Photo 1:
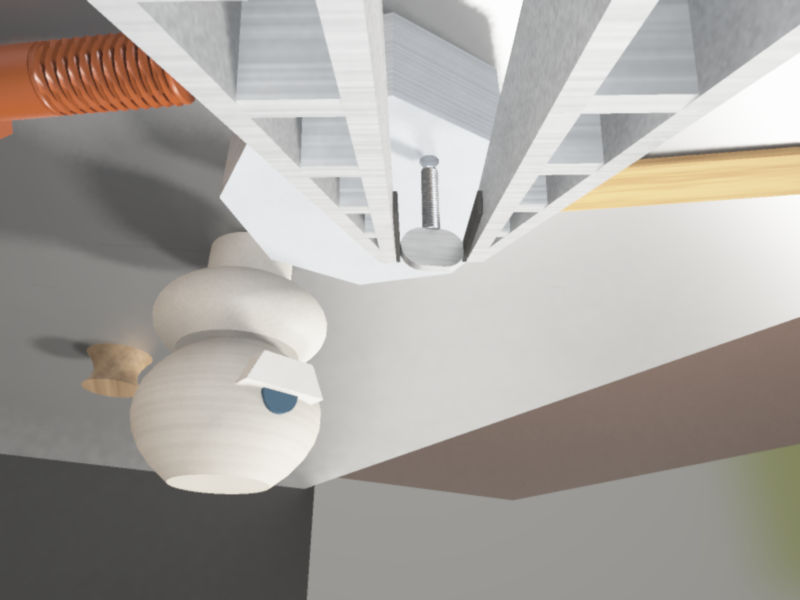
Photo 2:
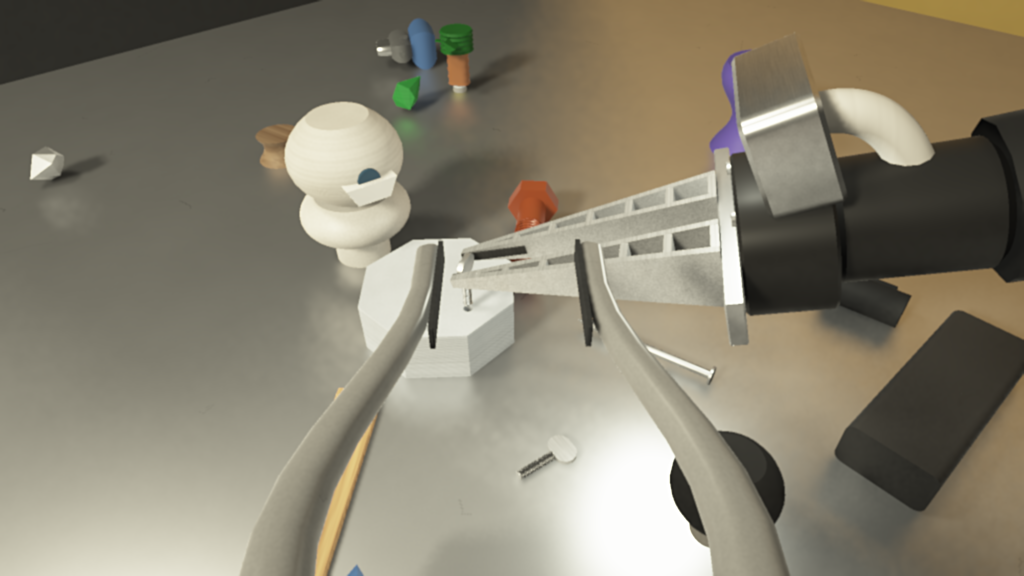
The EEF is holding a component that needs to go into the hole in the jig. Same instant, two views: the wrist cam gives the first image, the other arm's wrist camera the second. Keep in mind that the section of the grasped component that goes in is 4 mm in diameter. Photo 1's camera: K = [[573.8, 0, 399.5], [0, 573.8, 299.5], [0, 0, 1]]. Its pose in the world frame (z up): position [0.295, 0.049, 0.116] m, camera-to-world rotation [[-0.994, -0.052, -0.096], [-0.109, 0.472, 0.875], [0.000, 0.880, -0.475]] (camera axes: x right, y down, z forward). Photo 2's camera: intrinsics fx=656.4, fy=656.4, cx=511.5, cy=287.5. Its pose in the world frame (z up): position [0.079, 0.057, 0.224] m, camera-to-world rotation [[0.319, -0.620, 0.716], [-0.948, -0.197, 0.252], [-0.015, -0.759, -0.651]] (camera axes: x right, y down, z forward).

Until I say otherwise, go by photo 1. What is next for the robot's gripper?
It's lined up and straight, so push it straight in.
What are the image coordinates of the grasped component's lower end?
[429, 171]
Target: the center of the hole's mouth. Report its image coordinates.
[429, 161]
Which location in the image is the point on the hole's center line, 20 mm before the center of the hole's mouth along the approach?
[431, 234]
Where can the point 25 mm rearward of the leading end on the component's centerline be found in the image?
[432, 265]
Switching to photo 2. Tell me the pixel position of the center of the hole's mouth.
[468, 308]
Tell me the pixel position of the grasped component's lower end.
[468, 303]
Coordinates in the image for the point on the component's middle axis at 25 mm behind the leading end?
[464, 259]
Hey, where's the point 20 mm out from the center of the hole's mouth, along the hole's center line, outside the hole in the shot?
[465, 273]
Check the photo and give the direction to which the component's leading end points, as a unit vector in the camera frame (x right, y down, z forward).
[0.01, 0.76, 0.65]
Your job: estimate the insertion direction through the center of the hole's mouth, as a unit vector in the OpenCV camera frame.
[0.02, 0.76, 0.65]
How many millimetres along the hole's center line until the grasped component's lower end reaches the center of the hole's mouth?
2.8 mm
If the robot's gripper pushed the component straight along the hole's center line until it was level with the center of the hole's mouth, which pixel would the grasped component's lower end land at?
[468, 308]
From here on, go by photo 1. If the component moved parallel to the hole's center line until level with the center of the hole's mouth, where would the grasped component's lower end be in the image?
[429, 161]
